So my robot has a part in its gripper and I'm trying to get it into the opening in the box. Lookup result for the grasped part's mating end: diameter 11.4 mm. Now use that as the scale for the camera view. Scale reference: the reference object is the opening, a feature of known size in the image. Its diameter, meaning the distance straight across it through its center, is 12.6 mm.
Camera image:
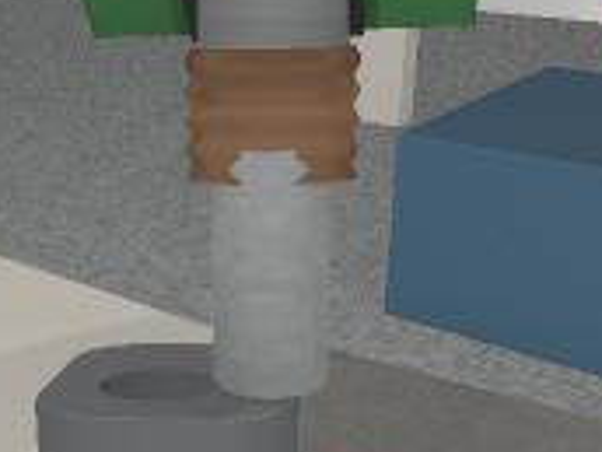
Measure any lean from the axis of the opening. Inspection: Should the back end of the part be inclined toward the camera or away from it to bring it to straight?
The back end should be inclined 4° away from the camera.

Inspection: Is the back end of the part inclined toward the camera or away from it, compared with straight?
The back end is inclined 4° toward the camera.
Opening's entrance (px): (158, 384)
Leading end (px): (270, 380)
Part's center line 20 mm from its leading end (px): (271, 181)
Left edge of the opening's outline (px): (98, 384)
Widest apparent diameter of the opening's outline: 121 px
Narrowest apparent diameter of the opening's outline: 31 px
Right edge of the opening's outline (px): (218, 383)
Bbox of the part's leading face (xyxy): [217, 364, 323, 398]
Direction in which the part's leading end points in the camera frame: [0.03, 0.93, 0.36]
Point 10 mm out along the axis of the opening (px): (156, 288)

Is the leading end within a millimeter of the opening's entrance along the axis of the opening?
Yes
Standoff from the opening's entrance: 0.5 mm
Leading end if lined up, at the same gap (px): (158, 379)
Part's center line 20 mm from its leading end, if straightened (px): (271, 180)
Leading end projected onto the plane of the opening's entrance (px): (269, 385)
